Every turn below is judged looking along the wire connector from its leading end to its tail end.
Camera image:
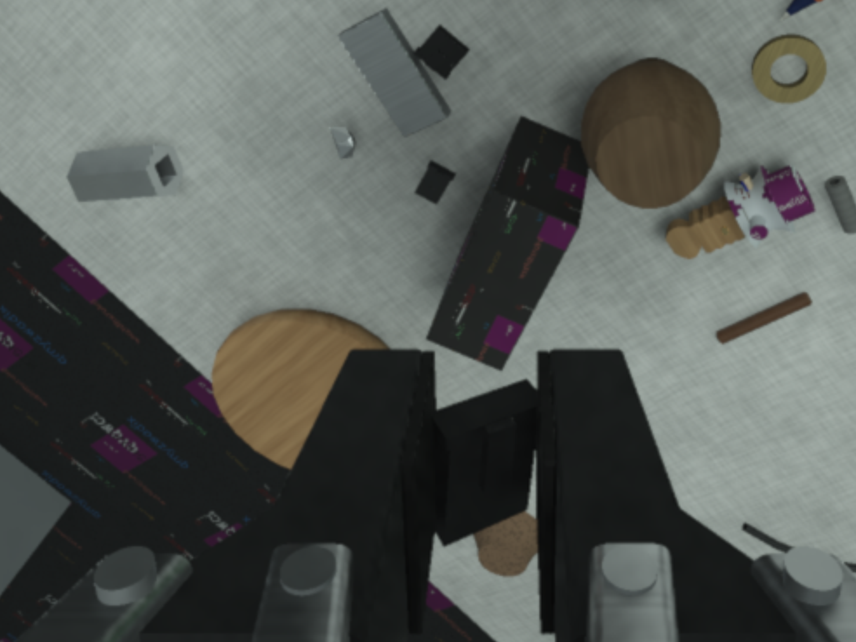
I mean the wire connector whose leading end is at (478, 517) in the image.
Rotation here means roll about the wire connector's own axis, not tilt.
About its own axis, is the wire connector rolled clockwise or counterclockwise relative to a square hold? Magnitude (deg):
clockwise, 30.9 degrees

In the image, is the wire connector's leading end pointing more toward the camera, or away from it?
away
